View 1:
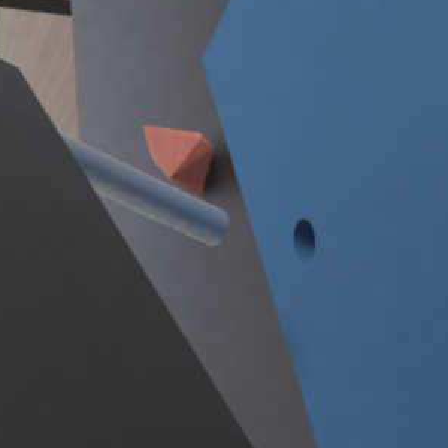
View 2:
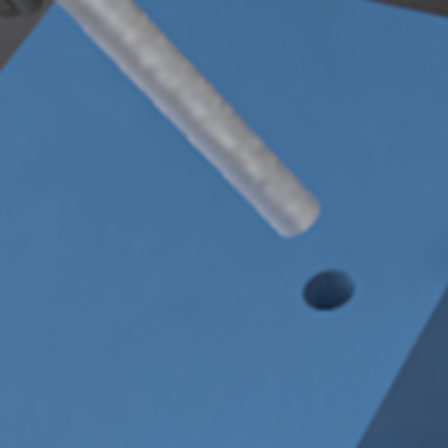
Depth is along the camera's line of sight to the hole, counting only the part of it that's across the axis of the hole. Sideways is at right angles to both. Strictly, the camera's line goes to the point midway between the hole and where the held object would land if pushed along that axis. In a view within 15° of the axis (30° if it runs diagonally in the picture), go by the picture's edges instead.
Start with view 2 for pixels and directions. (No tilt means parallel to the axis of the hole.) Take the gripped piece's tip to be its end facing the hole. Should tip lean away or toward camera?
away
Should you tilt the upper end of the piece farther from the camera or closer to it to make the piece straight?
closer
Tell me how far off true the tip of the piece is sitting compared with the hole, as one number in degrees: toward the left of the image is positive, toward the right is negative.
-19°
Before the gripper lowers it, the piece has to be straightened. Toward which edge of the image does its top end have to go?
Right
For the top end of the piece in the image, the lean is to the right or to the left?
left
